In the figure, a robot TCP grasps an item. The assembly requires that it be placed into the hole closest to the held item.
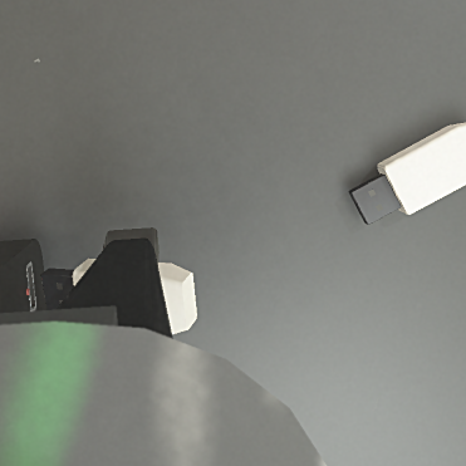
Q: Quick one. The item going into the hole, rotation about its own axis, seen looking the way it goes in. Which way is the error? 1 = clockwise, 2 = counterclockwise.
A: 2
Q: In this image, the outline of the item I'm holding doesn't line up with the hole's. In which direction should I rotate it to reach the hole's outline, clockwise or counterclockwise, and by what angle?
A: Clockwise, 11°.
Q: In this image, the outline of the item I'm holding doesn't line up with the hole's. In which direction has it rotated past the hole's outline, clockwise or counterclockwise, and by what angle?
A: Counterclockwise, 11°.
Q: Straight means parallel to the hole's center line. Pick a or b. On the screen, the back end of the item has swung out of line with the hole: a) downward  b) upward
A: a
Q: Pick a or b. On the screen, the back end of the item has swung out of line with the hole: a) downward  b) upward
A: a
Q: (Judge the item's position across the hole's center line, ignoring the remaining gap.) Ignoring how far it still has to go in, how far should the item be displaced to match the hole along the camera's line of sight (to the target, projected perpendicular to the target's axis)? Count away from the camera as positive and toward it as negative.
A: +6 mm
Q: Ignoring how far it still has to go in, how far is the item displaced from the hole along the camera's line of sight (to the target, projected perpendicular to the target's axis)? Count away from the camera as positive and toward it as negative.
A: -6 mm
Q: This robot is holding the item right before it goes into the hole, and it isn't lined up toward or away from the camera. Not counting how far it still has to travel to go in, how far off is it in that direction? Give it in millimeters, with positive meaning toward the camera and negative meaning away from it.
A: +6 mm
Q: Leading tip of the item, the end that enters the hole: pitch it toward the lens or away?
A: Toward the lens
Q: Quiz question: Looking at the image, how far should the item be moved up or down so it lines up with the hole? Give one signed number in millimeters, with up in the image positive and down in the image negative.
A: +1 mm
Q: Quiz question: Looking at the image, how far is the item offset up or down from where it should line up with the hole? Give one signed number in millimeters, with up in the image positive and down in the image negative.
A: -1 mm
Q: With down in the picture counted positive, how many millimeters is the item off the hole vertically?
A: 1 mm
